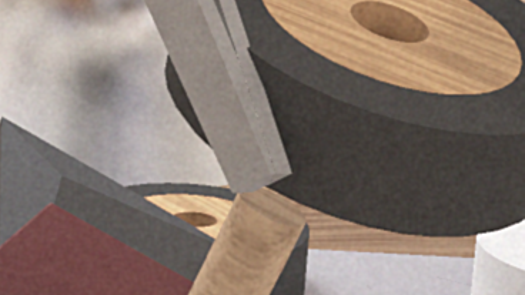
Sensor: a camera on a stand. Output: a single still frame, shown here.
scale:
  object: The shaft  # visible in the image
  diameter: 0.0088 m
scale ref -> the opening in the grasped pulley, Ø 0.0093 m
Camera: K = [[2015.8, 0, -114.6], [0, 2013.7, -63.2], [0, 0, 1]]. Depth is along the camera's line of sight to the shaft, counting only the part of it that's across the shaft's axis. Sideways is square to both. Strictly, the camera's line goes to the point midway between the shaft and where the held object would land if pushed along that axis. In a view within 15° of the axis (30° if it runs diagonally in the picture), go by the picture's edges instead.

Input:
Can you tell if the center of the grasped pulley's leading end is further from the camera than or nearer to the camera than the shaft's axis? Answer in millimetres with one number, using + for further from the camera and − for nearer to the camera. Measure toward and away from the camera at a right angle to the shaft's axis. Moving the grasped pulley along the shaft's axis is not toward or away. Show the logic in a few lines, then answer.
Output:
Leading end at (352, 123), shaft at (272, 206)
Gap along the axis ≈ 15.0 mm
Pushed straight on, it lands at (299, 228)
Its miss has a component of 7.4 px nearer to the camera
Scale that way ≈ 3.04 px/mm
Offset = 7.4 / 3.04 = 2.4 mm
Answer: -2.4
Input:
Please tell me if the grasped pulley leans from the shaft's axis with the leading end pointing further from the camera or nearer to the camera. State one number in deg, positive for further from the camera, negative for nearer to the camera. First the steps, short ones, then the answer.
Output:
Leading end at (352, 123)
10 mm back along its center line: (378, 51)
If it were straight, that would be at (389, 50)
The difference has a component of 3.9 px nearer to the camera
At about 2.42 px/mm, that's 3.9 / 2.42 = 1.6 mm
Its back end leans asin(1.6 / 10) = 9° that way, so its leading end points further from the camera
Answer: +9
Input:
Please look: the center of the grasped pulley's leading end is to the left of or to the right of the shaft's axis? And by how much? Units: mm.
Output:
4.1 mm right
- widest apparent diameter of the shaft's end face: 74 px
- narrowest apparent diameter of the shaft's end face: 26 px
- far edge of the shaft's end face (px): (278, 194)
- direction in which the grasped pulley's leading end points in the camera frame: [-0.20, 0.87, 0.44]
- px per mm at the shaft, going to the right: 8.4
